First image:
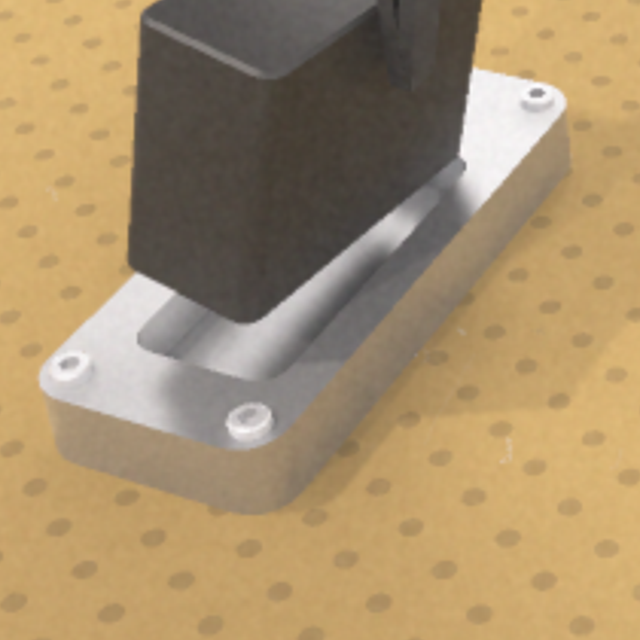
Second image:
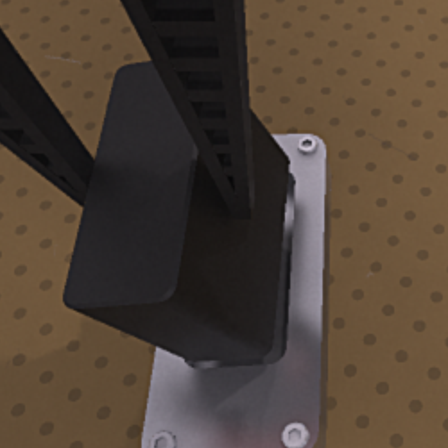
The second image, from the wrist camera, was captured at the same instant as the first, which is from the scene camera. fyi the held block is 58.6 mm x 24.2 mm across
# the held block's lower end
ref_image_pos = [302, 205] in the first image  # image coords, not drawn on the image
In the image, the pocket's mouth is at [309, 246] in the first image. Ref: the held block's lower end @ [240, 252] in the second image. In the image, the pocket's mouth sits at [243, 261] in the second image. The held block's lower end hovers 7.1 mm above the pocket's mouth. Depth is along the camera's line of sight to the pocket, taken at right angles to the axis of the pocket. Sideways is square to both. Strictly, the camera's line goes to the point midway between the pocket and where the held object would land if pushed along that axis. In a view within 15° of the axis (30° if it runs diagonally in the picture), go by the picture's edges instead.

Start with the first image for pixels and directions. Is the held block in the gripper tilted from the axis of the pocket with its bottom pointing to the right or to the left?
Left
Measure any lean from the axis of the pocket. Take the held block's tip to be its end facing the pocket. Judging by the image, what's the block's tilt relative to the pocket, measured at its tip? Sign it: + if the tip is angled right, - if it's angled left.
-12°
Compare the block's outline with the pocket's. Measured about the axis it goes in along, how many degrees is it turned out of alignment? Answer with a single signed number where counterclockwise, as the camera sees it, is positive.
-4 degrees
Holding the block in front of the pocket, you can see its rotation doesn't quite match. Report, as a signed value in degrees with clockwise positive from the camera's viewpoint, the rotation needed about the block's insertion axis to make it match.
-4 degrees
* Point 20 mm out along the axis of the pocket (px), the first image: [292, 145]
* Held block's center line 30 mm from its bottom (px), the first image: [318, 50]
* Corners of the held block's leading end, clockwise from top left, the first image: [124, 265], [349, 99], [461, 152], [247, 329]
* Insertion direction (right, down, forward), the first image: [0.02, 0.85, 0.53]
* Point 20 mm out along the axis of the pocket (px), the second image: [223, 224]
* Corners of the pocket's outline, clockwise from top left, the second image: [207, 173], [296, 169], [286, 363], [181, 369]
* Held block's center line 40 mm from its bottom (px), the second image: [155, 182]
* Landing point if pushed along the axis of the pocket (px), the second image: [247, 264]
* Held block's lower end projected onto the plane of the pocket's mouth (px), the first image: [308, 241]
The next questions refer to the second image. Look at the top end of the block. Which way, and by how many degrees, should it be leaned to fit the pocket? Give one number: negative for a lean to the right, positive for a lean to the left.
-13°
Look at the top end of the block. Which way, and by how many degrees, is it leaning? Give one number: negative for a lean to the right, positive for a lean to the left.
+13°
